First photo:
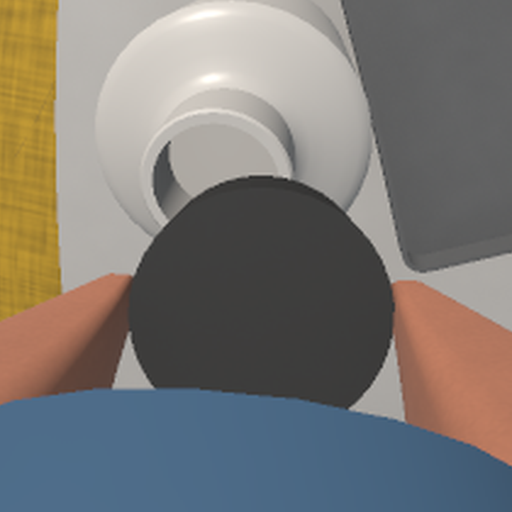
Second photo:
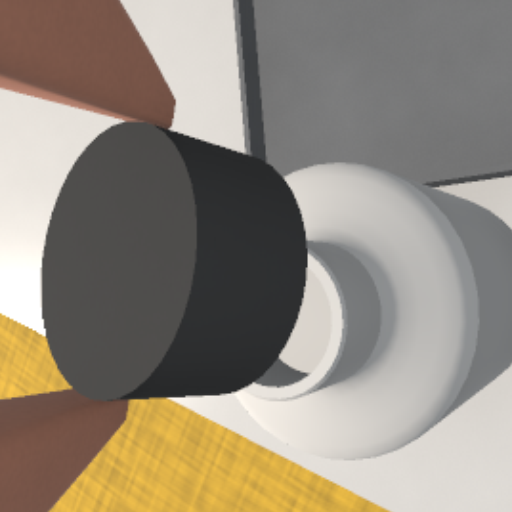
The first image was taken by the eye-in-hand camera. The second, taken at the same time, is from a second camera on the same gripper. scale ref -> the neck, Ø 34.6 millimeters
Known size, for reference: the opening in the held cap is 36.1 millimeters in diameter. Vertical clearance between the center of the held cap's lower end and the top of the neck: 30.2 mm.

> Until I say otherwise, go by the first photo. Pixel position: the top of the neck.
[215, 185]
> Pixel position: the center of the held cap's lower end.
[261, 286]
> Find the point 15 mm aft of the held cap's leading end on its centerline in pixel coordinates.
[261, 312]
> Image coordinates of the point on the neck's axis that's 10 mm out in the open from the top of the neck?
[208, 204]
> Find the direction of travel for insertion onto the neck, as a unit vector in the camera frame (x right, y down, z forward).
[0.02, -0.51, 0.86]
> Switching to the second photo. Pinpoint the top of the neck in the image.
[271, 320]
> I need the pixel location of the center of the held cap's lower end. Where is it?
[221, 272]
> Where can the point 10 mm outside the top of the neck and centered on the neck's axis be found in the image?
[245, 324]
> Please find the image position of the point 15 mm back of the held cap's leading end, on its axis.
[140, 262]
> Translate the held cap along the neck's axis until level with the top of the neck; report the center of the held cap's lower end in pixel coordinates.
[308, 270]
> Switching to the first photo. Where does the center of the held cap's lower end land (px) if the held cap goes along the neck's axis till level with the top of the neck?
[269, 213]
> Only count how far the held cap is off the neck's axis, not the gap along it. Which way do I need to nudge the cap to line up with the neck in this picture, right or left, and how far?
Left, 13.1 mm
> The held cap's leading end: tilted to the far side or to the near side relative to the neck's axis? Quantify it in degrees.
far side, 17 degrees
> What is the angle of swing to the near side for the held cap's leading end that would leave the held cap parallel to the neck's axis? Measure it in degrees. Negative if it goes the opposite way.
17
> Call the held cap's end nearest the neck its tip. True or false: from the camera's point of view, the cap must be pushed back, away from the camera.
False
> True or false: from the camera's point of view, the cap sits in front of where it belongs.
False
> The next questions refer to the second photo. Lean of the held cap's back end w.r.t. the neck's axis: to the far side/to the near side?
far side
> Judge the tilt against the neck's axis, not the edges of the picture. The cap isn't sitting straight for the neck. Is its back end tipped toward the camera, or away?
Away
